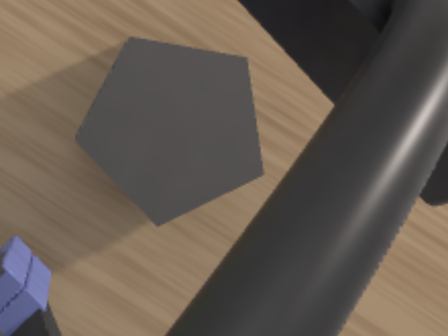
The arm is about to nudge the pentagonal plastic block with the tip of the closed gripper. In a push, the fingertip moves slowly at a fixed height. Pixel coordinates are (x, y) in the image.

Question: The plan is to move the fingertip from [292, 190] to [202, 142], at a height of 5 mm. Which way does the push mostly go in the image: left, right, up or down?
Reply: left

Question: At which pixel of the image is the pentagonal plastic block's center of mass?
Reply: [169, 124]

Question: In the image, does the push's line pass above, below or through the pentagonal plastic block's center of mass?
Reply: Through it

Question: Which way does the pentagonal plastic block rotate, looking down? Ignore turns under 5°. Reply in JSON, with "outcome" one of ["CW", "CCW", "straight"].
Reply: {"outcome": "straight"}
